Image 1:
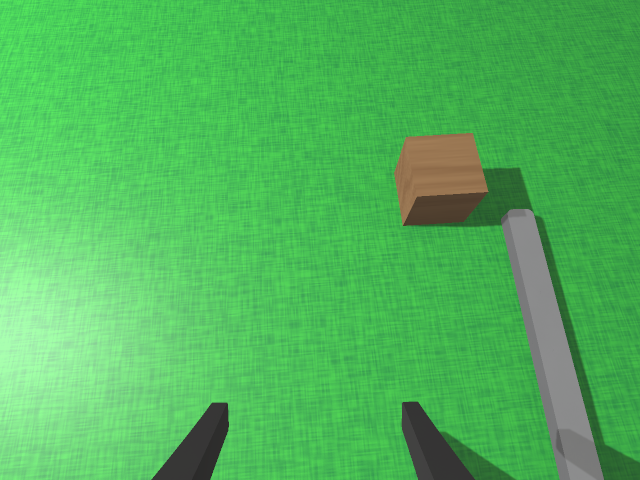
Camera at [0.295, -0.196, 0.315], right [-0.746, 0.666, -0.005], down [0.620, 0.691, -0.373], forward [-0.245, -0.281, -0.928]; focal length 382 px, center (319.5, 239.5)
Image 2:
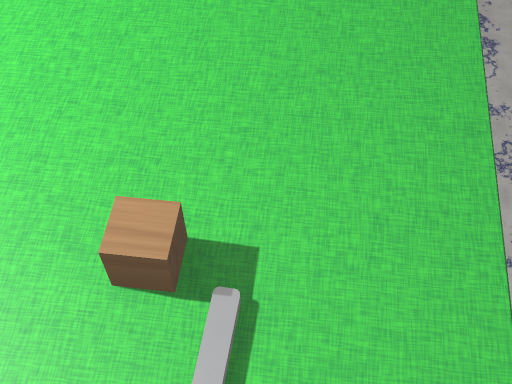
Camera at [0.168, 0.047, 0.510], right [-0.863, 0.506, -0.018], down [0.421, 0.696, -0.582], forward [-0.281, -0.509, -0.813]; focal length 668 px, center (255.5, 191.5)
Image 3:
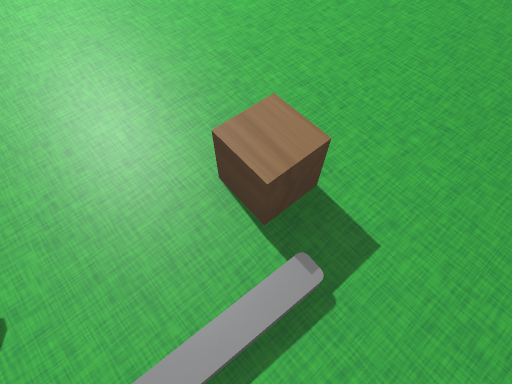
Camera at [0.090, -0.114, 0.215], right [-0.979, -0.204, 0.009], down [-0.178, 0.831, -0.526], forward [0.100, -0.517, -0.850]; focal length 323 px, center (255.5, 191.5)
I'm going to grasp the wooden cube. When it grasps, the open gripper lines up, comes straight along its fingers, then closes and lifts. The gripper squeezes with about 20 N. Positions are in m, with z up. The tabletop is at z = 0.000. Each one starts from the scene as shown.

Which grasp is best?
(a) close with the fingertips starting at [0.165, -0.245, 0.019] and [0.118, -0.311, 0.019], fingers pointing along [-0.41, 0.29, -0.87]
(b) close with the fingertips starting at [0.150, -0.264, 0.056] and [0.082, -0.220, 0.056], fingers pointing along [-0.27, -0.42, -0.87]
(b)

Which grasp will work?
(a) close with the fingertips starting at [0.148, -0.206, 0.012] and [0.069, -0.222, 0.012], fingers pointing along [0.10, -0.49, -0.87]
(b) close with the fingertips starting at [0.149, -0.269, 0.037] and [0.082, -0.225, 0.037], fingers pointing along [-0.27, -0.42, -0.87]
(b)

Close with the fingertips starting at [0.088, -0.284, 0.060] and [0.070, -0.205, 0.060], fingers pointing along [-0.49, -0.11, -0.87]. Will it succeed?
No.

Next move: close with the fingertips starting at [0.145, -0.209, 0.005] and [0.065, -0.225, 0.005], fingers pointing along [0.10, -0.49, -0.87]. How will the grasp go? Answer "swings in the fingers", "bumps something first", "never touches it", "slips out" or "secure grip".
slips out
